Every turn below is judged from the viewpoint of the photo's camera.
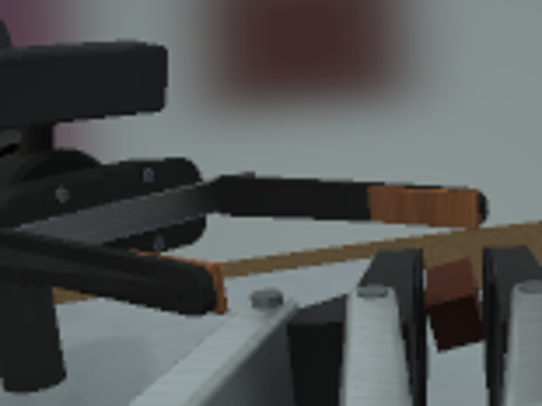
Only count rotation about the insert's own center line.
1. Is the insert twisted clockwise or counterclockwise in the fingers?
counterclockwise
